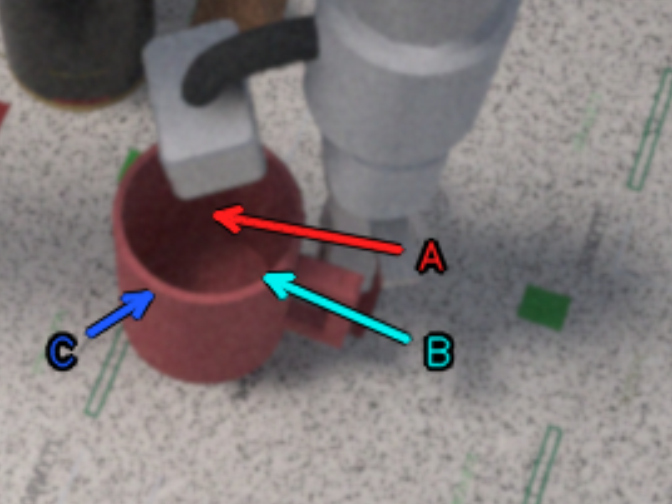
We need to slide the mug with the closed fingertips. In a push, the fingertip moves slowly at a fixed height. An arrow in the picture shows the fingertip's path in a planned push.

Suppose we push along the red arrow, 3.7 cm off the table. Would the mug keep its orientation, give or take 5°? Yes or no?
No
